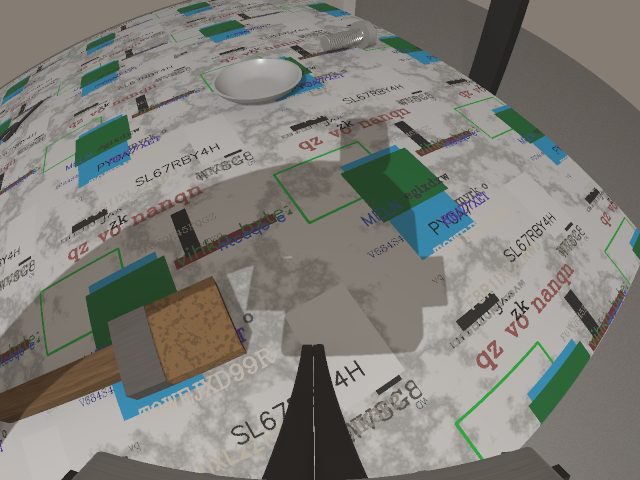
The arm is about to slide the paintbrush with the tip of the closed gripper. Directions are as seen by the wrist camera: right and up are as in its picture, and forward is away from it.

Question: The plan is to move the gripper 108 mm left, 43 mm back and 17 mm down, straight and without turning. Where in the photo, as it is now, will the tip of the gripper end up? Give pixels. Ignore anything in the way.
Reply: (90, 393)

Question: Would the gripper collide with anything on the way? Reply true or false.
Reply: false

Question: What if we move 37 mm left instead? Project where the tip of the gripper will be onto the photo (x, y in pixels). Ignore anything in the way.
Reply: (243, 350)
